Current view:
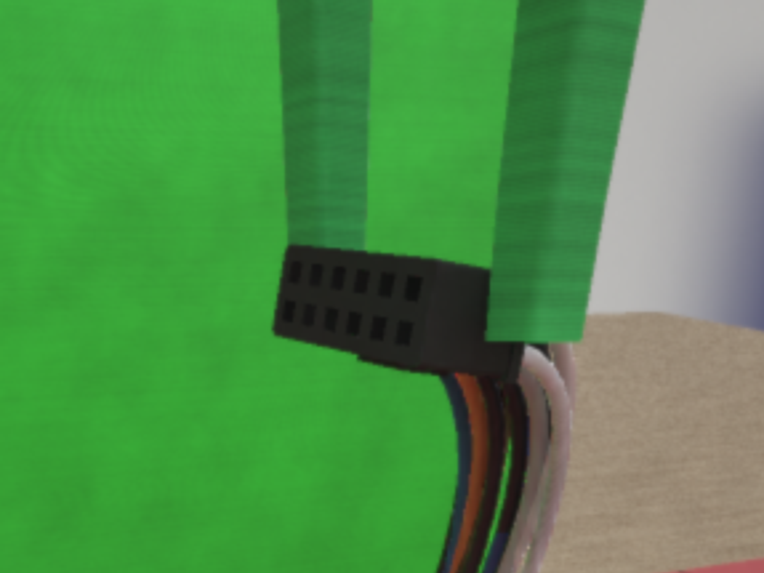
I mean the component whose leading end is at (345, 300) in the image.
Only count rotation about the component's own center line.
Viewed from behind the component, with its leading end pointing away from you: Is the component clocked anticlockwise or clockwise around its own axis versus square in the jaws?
anticlockwise

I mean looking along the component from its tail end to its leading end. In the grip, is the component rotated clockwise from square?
no

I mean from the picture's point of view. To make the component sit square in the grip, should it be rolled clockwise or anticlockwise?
anticlockwise
